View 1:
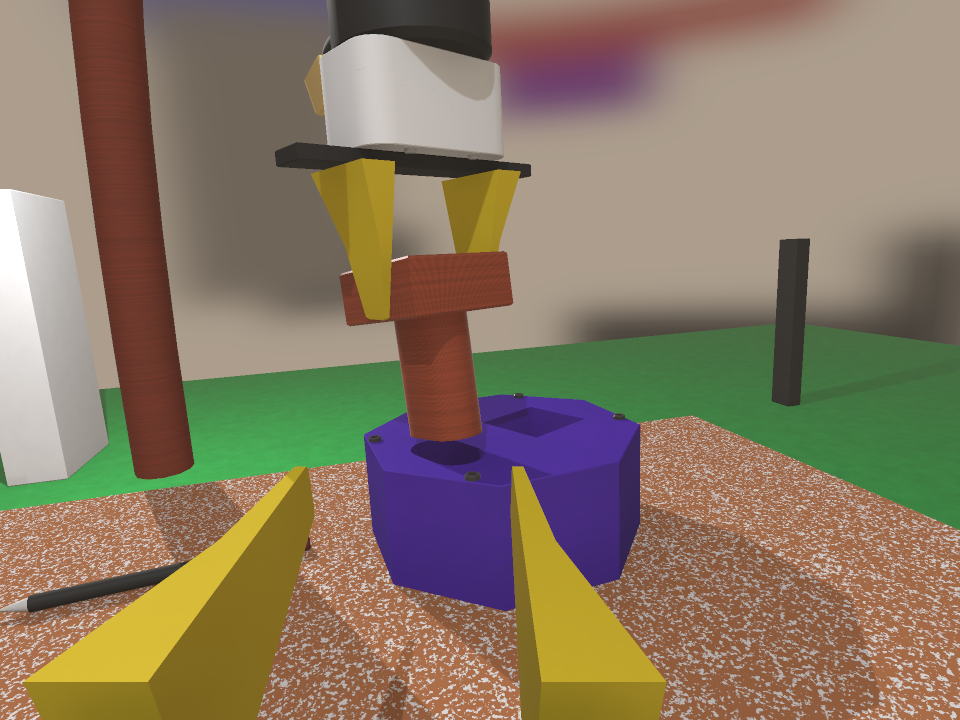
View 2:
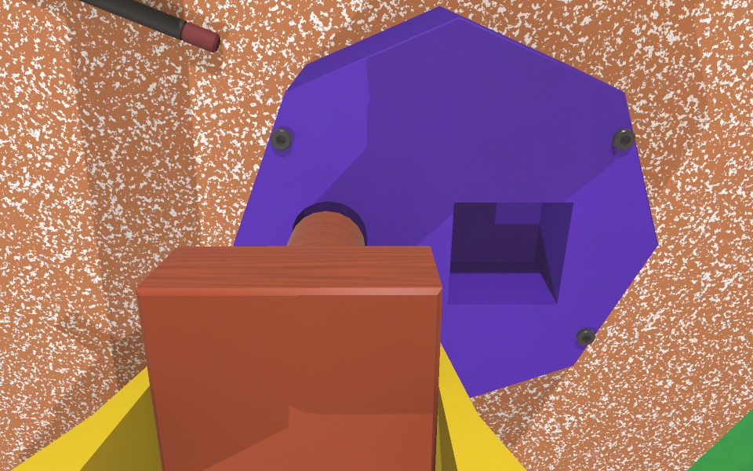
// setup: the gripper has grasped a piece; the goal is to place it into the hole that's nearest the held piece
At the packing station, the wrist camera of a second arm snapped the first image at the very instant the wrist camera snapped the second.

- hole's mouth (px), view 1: [447, 451]
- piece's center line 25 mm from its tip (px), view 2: [321, 300]

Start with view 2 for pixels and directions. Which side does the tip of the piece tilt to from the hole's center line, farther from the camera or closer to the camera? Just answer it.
farther
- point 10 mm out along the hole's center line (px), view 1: [445, 431]

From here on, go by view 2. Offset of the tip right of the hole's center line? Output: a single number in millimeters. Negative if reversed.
0
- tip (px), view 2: [327, 268]
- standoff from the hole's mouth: 9 mm
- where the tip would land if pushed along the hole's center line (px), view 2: [330, 255]
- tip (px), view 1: [445, 432]
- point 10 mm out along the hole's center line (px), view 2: [327, 269]
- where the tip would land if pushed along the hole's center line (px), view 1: [446, 451]
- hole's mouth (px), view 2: [330, 255]
